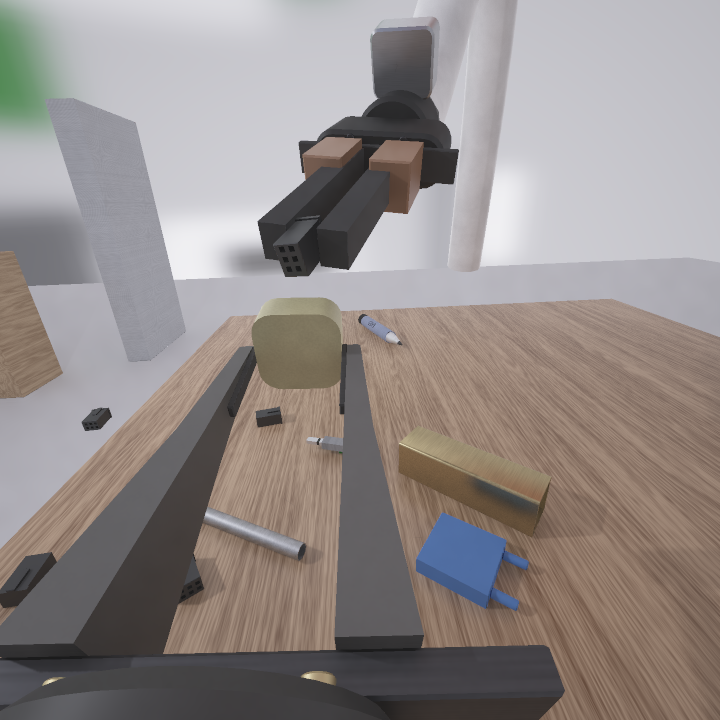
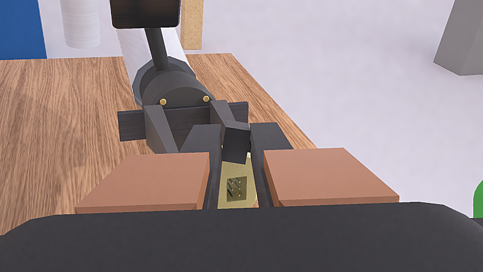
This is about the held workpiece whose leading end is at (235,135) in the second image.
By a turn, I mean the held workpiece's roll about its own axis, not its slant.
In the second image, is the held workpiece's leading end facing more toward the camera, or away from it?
Away
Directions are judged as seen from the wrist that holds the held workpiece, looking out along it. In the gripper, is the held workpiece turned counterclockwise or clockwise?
Clockwise
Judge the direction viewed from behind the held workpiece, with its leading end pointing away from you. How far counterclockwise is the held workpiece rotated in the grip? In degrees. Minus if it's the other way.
-11
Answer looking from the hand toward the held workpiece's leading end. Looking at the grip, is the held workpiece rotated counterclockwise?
No
